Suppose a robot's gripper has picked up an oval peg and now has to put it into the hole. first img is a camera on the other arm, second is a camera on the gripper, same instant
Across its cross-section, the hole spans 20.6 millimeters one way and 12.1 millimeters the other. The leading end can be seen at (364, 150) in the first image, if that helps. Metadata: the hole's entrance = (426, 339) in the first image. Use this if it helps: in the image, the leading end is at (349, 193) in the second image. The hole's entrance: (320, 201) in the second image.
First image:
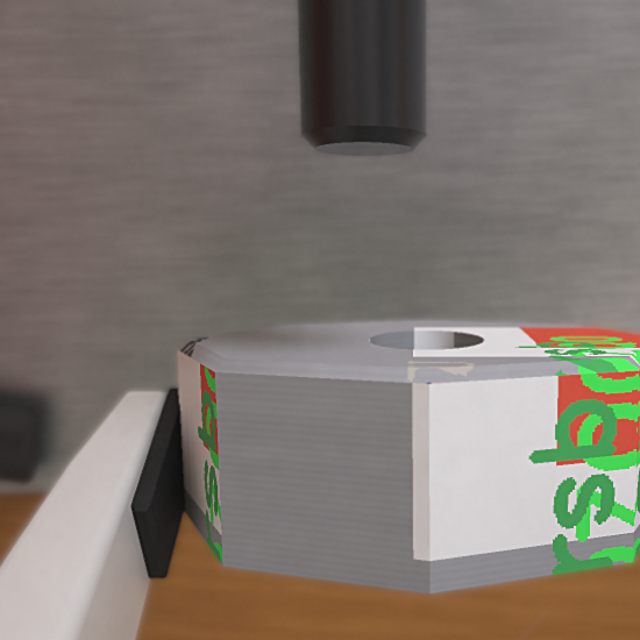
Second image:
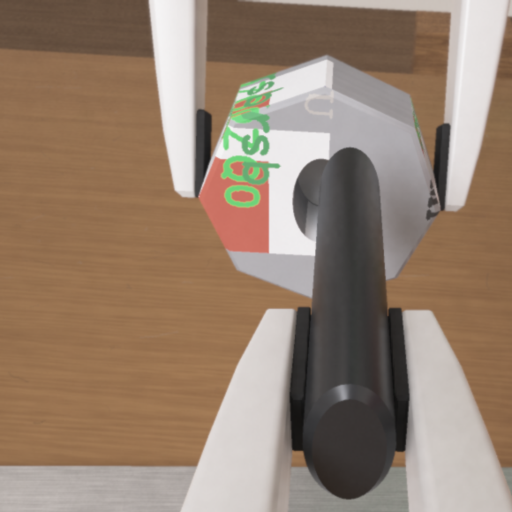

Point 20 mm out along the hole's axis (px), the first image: (426, 142)
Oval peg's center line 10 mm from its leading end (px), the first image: (362, 32)
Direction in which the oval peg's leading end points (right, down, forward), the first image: [0.00, 0.98, 0.18]
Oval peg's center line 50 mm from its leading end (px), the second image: (349, 371)
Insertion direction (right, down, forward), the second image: [0.00, -0.61, 0.79]
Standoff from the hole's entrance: 1.82 cm
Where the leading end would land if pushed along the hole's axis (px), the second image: (349, 150)
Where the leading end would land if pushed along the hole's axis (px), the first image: (367, 352)
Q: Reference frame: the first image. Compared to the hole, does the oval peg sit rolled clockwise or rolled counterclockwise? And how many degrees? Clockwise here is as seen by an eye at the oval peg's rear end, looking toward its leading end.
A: Counterclockwise, 3 deg
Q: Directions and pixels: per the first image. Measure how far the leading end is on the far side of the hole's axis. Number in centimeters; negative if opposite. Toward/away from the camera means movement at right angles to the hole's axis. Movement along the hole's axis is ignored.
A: -1.23
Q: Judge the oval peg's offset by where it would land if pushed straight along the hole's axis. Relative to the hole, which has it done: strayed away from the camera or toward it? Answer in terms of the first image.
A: toward
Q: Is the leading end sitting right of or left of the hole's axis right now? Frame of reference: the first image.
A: Left
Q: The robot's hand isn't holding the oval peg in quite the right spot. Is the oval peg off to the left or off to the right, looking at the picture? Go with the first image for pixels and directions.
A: It's off to the left.
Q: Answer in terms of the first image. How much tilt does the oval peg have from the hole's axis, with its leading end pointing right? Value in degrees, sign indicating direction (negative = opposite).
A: 0
